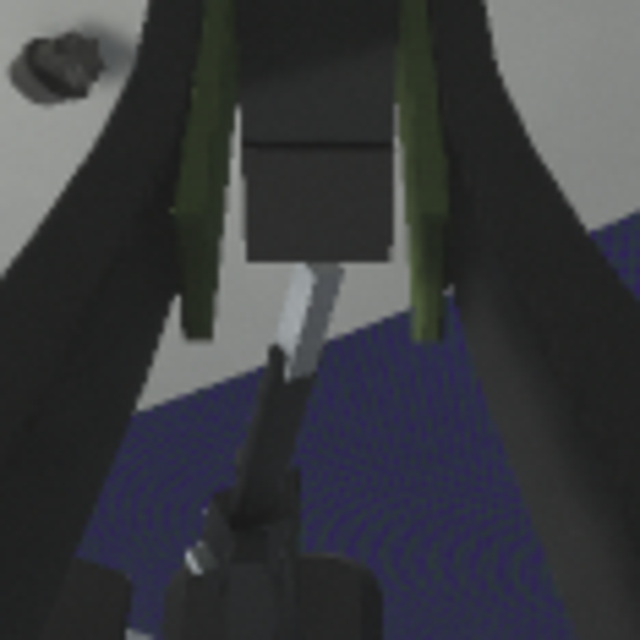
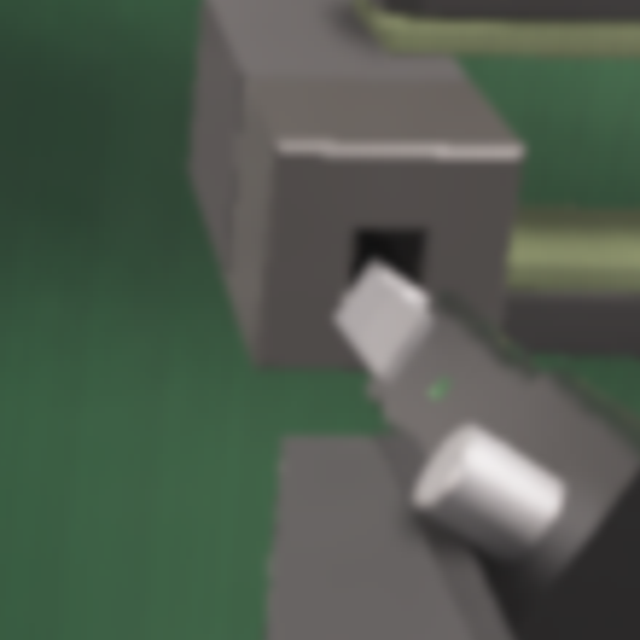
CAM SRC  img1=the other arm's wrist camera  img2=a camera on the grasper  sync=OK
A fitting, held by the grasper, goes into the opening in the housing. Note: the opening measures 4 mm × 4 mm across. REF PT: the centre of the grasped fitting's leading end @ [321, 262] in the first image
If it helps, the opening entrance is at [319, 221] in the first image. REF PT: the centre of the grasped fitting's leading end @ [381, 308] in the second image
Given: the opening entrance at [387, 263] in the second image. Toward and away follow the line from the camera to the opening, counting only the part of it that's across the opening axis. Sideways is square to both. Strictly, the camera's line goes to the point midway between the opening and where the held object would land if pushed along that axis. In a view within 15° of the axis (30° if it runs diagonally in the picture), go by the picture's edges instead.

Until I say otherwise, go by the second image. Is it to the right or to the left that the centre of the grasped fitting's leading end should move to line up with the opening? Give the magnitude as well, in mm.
right, 1.4 mm

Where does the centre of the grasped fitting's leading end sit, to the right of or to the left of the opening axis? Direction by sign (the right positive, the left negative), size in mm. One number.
-1.4

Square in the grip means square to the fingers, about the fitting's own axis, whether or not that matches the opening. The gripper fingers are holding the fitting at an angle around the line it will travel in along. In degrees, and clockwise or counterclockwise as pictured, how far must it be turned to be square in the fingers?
31 degrees, counterclockwise

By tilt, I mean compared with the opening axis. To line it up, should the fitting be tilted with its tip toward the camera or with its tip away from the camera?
Tilt it 11° with its tip toward the camera.

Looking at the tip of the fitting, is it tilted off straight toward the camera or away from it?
Away

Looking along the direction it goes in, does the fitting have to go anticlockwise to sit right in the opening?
Yes
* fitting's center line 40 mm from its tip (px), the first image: [255, 496]
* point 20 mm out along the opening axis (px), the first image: [320, 365]
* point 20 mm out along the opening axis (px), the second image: [463, 408]
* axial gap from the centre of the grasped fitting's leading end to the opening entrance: 6.6 mm
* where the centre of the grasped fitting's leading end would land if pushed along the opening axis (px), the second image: [360, 265]
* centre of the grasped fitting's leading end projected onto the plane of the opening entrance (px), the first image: [321, 211]

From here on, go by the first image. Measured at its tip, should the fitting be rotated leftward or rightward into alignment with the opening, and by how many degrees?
Leftward, 12°

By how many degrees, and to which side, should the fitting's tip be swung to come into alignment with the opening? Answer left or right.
12 degrees, left
